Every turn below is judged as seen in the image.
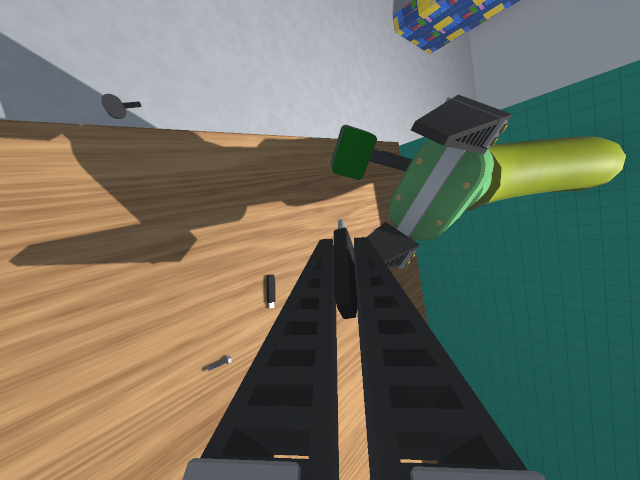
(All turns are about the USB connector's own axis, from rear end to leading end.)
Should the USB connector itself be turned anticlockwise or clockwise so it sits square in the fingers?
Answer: Clockwise
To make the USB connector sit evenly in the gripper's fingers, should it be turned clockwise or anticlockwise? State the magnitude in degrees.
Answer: Clockwise, 14.0°
